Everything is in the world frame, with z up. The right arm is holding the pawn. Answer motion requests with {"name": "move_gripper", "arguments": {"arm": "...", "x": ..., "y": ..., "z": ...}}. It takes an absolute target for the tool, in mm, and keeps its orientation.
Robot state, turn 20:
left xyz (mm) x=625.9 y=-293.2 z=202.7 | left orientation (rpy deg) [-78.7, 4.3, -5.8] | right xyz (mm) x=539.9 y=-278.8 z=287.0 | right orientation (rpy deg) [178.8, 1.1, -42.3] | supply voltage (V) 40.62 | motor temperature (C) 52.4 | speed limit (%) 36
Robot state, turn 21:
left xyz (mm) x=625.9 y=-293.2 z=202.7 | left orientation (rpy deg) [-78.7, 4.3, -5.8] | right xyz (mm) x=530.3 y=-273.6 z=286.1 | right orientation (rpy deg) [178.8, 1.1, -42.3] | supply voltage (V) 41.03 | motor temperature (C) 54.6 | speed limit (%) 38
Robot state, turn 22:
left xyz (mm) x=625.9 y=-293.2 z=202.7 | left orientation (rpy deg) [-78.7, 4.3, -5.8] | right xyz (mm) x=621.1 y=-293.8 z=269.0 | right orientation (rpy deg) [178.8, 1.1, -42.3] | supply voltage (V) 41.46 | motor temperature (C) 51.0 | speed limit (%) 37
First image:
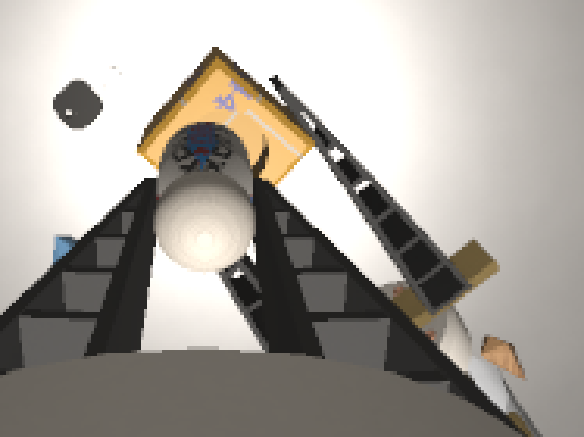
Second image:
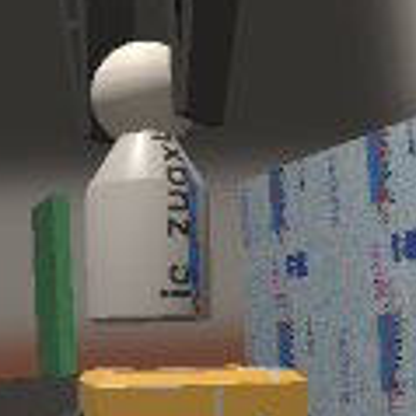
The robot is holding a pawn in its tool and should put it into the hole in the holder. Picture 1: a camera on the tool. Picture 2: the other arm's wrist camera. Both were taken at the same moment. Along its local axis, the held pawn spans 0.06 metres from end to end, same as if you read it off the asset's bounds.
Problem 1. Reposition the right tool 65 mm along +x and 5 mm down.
{"name": "move_gripper", "arguments": {"arm": "right", "x": 686.1, "y": -293.8, "z": 264.0}}
